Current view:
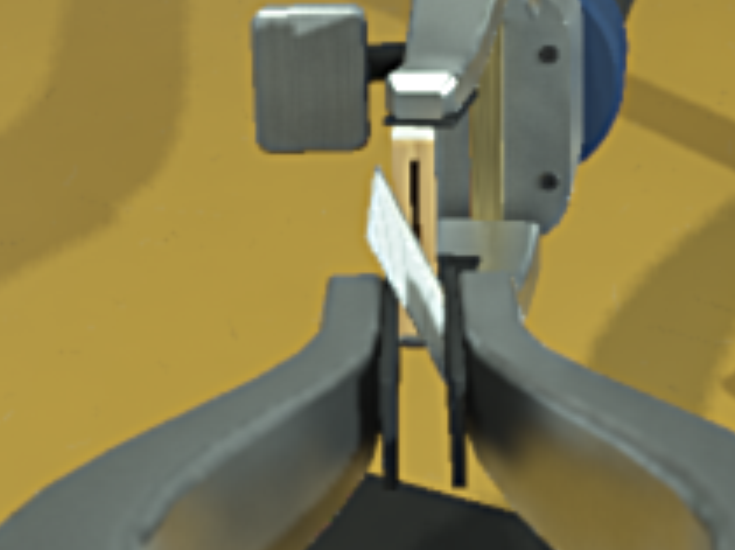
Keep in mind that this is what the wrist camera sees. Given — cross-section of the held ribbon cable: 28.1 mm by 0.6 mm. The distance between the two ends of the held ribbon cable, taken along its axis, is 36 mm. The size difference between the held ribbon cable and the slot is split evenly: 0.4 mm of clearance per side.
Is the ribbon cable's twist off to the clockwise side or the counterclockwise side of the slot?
counterclockwise

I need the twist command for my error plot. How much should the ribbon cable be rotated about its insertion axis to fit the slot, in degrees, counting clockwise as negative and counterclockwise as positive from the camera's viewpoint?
-25°

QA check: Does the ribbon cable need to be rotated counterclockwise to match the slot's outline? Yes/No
No

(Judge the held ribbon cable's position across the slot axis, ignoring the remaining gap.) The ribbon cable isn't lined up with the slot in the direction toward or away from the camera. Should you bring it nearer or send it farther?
Farther

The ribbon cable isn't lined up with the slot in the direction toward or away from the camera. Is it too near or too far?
Too near

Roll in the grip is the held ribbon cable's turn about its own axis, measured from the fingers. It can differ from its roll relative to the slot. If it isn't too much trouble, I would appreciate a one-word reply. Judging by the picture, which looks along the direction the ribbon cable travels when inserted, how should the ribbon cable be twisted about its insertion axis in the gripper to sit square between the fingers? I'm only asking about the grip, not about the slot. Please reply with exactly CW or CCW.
CW

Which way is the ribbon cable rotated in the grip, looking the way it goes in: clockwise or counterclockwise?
counterclockwise

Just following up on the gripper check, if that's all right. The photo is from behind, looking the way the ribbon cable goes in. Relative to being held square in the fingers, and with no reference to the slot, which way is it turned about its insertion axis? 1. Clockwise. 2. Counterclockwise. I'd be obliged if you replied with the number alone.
2
